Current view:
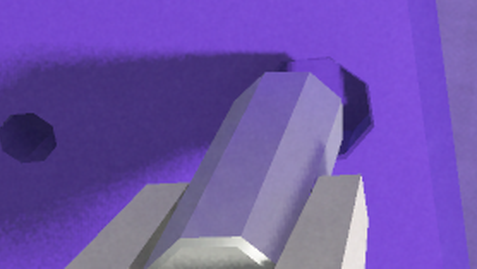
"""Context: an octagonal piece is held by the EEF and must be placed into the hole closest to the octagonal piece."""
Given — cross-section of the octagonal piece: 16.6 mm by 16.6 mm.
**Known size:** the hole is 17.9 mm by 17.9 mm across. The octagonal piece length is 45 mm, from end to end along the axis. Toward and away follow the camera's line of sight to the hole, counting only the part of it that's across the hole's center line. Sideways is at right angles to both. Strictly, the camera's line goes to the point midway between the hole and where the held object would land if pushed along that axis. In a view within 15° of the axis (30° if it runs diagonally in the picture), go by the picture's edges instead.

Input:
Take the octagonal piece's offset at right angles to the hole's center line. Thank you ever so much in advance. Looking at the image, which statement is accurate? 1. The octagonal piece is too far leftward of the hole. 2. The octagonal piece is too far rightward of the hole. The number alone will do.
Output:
1

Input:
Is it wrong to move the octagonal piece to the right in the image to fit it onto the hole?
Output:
No

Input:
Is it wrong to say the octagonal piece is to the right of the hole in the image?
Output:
Yes

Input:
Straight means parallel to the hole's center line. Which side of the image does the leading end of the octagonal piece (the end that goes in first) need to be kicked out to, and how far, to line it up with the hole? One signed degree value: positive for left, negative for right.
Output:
-2.6°

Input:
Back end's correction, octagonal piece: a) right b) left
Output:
b

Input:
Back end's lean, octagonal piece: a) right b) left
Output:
a

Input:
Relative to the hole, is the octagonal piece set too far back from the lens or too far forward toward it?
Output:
Too far forward toward the lens, 1.4 mm.
